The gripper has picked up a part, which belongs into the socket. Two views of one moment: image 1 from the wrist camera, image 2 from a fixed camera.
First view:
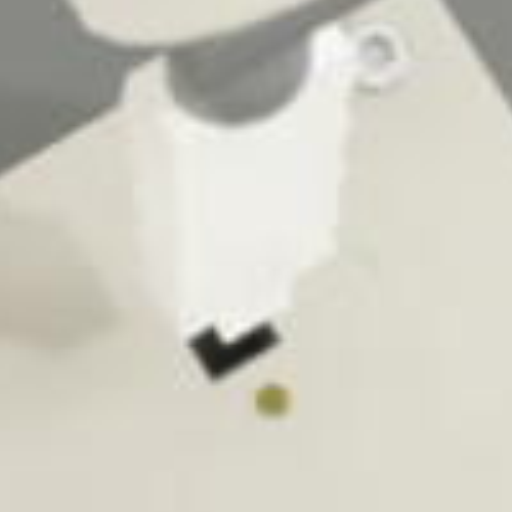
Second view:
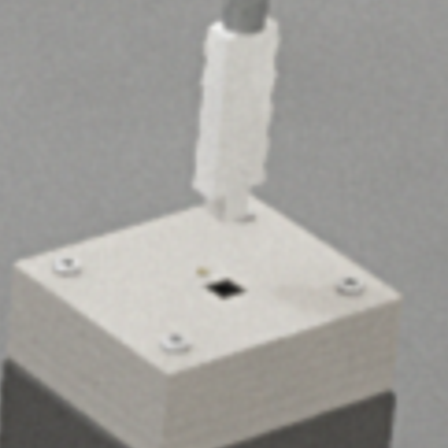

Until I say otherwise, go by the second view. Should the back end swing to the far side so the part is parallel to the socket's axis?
Yes
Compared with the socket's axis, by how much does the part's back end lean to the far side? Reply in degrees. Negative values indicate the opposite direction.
-3.6
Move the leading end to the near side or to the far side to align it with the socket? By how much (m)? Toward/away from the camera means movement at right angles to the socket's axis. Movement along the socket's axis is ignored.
0.001 m to the near side
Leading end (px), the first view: (238, 293)
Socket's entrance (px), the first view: (226, 328)
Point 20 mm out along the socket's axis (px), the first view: (222, 233)
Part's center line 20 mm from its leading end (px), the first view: (239, 158)
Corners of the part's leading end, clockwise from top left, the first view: (185, 281), (249, 242), (291, 305), (226, 344)
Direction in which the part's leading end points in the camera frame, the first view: [-0.09, 0.16, 0.98]
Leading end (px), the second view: (225, 214)
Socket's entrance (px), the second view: (225, 288)
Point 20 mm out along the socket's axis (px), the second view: (236, 166)
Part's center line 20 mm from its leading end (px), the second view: (237, 94)
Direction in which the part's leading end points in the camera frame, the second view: [-0.09, 0.85, 0.52]
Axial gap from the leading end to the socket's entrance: 0.012 m
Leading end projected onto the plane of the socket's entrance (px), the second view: (219, 285)
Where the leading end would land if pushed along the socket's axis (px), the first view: (239, 344)
